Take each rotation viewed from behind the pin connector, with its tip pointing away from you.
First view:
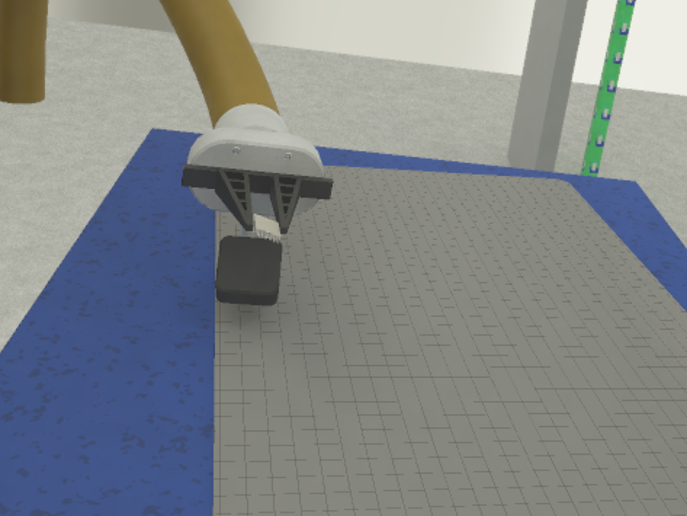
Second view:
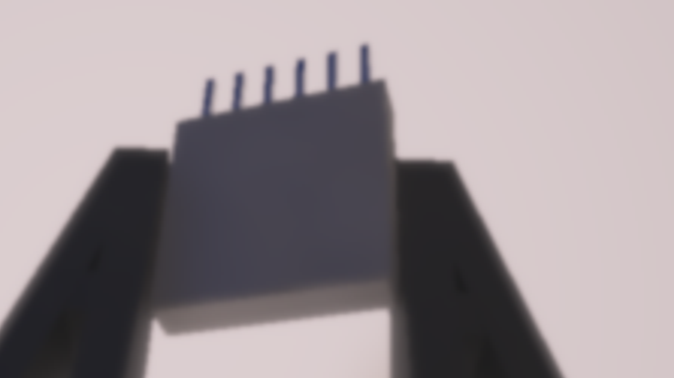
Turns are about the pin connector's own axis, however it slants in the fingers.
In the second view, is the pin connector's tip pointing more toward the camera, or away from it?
away
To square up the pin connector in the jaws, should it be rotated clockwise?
yes
